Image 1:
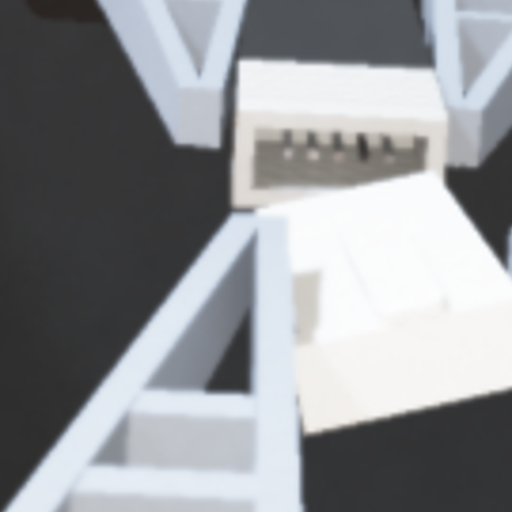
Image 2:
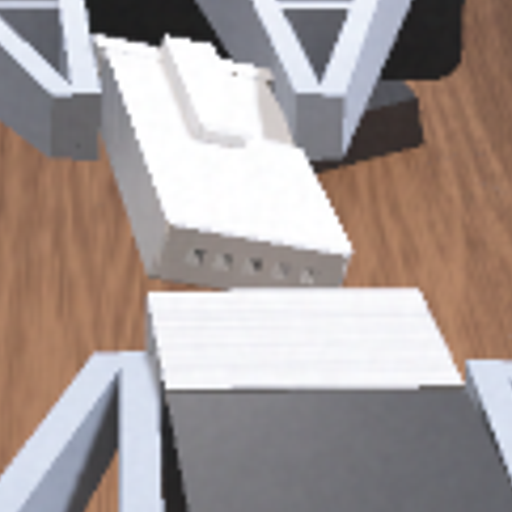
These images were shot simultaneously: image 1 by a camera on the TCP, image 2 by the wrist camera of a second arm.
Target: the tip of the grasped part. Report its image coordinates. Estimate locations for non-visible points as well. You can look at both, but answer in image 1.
(349, 220)
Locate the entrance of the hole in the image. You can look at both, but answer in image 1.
(339, 162)
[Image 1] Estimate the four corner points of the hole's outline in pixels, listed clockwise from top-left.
(254, 127), (428, 136), (424, 198), (251, 189)
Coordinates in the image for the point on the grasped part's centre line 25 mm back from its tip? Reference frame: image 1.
(410, 340)
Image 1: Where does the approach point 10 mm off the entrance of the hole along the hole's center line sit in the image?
(345, 211)
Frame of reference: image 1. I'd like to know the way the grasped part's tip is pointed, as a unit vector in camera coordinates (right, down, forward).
[-0.11, -0.04, 0.99]
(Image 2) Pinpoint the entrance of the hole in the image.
(280, 351)
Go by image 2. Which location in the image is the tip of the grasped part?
(252, 266)
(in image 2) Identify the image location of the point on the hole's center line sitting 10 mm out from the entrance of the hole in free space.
(259, 282)
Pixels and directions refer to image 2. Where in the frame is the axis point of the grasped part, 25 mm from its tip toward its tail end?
(183, 102)
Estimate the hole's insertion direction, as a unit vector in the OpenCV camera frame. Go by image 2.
[0.09, 0.21, -0.97]
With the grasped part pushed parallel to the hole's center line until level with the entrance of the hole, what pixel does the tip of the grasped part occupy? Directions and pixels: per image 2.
(277, 348)
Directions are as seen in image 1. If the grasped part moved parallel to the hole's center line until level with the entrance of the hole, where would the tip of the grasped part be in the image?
(342, 160)
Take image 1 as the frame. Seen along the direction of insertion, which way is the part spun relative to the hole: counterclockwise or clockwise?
It's spun counterclockwise.
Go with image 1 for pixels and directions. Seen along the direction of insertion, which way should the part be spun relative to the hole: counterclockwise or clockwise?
It should be spun clockwise.
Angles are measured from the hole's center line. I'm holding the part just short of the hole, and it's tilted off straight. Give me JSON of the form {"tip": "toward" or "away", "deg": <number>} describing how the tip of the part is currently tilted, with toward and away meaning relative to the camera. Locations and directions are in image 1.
{"tip": "away", "deg": 5.0}
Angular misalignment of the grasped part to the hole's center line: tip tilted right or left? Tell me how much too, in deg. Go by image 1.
Left, 6.1°
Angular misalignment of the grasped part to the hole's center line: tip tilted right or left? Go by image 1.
Left
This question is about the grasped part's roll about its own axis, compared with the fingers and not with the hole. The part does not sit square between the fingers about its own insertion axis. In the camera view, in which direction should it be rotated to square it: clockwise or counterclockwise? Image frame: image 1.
Clockwise
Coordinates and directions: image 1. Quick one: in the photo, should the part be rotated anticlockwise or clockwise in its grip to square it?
It should be rotated clockwise in its grip.
